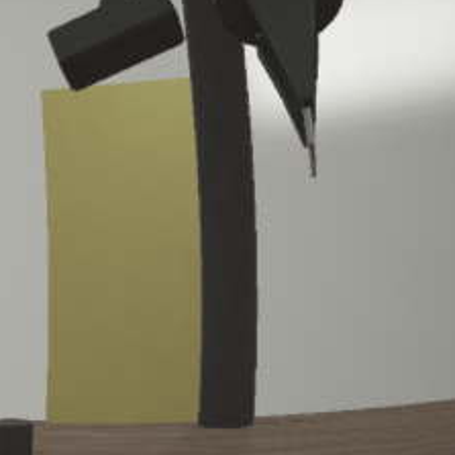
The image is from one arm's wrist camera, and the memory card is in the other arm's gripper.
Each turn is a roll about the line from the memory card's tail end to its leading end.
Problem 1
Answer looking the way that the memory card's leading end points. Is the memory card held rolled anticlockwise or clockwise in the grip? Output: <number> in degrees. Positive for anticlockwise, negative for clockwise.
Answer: 0
